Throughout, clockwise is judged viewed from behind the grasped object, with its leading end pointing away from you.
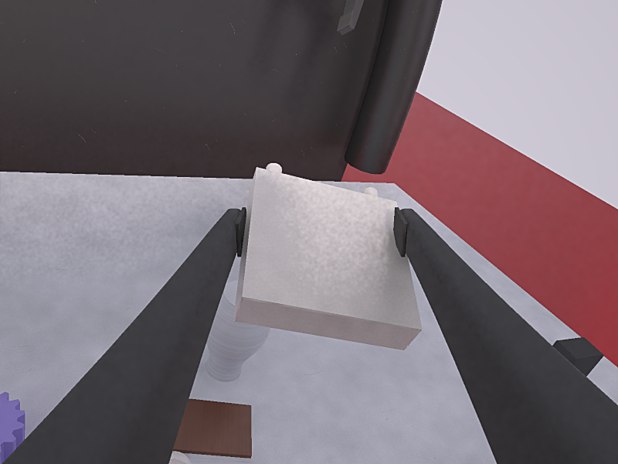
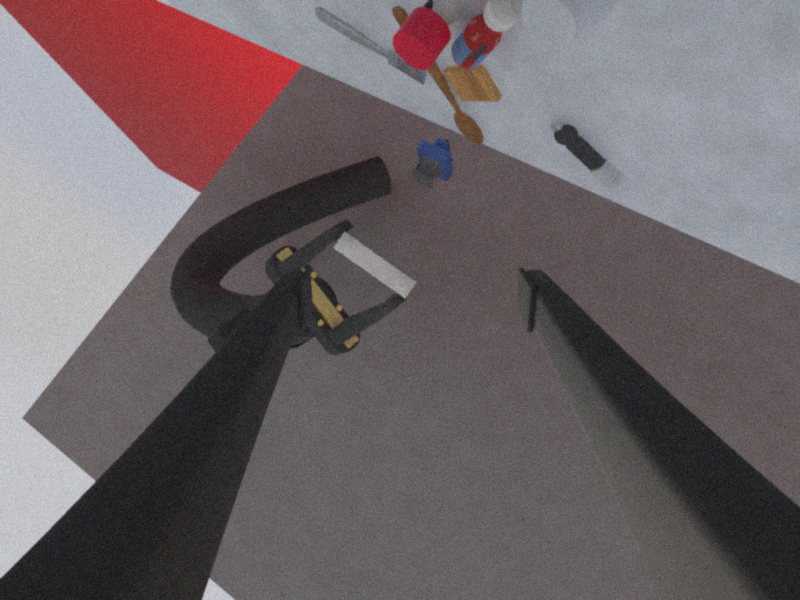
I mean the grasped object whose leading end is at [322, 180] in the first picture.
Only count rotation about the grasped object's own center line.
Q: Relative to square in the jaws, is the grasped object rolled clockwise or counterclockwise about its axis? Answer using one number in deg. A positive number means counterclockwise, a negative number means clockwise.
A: -18
